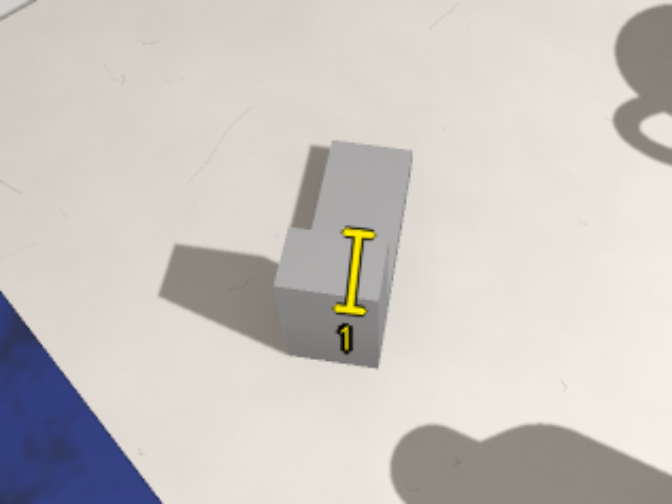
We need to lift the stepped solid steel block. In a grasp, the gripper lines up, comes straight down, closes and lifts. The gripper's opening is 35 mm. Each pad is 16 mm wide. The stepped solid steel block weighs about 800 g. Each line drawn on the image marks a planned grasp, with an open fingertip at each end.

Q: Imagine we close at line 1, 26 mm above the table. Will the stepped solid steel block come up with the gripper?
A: No
